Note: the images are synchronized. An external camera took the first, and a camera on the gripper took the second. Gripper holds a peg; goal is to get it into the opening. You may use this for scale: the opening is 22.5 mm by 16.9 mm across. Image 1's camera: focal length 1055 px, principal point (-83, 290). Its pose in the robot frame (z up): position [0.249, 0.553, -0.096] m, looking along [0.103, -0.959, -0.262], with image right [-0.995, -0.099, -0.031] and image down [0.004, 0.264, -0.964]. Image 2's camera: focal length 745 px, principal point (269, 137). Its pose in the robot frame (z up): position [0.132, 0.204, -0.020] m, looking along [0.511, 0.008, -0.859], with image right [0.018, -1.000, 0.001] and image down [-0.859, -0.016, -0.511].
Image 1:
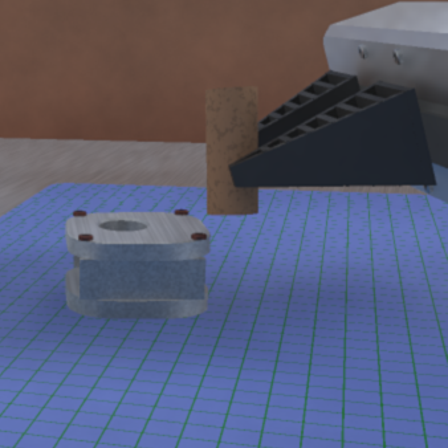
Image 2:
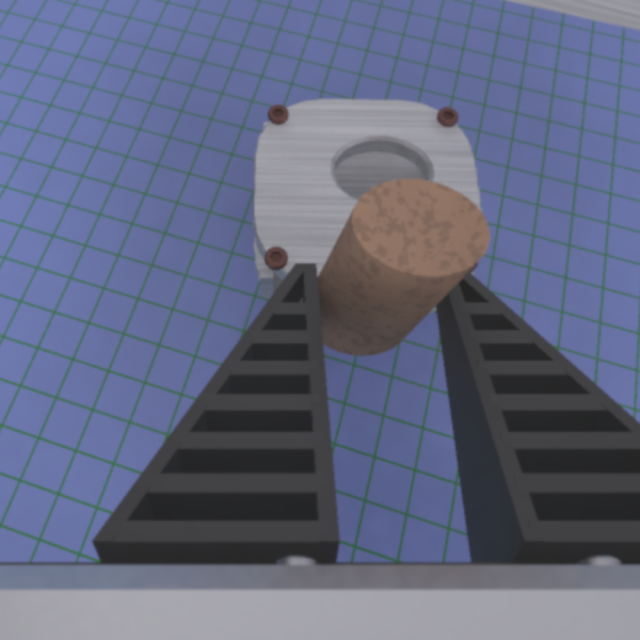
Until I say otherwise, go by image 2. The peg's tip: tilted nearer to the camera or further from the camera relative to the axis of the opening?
Nearer
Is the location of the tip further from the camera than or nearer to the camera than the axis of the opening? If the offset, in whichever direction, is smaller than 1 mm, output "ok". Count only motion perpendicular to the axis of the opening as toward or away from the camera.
Nearer
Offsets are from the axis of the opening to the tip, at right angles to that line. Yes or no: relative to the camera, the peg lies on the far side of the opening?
No
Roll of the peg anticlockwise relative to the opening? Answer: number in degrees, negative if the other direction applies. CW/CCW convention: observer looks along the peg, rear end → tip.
1
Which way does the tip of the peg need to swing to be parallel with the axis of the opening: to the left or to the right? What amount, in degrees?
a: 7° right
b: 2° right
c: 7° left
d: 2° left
a
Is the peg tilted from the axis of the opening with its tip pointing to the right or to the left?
Left
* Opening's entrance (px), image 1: (122, 224)
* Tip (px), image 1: (232, 213)
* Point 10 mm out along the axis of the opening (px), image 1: (123, 196)
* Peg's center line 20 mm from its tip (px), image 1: (231, 154)
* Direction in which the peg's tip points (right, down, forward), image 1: [0.05, 0.99, 0.12]
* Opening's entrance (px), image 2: (382, 169)
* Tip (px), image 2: (357, 315)
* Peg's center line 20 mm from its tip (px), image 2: (383, 278)
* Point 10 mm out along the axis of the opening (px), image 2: (388, 148)
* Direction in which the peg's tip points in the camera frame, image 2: [-0.14, 0.53, 0.84]
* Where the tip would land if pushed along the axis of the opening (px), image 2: (354, 322)
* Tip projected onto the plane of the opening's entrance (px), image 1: (231, 227)
